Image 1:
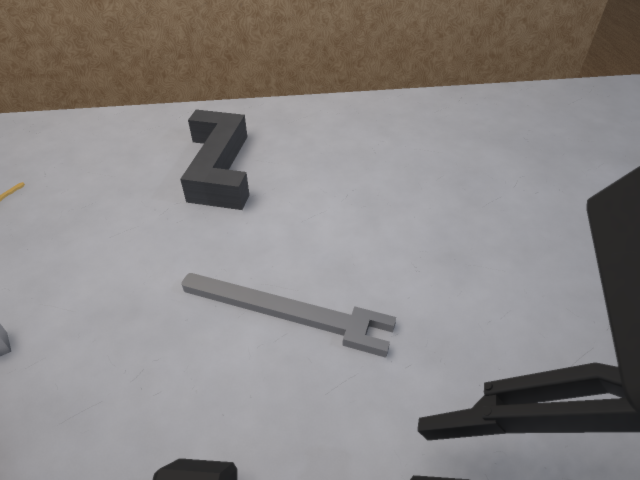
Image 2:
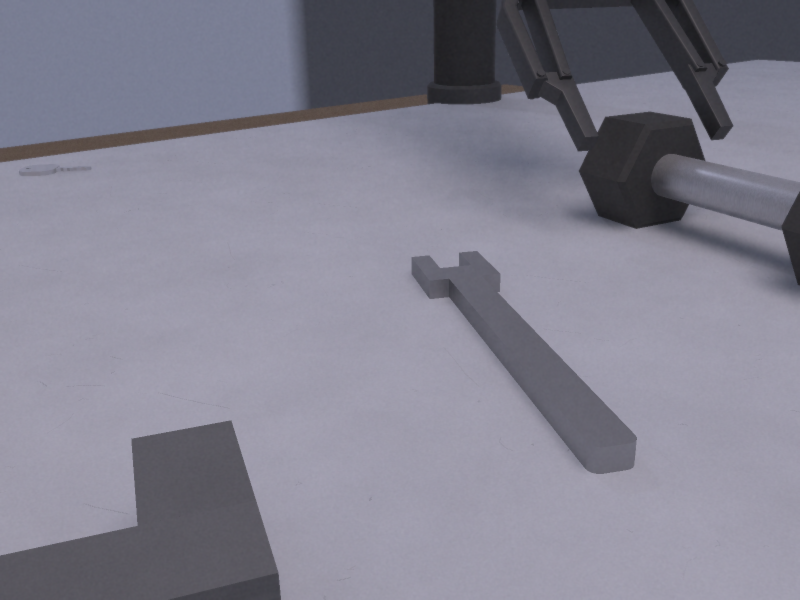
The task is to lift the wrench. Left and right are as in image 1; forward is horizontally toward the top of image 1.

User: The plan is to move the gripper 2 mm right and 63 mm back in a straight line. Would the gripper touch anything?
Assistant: Yes.
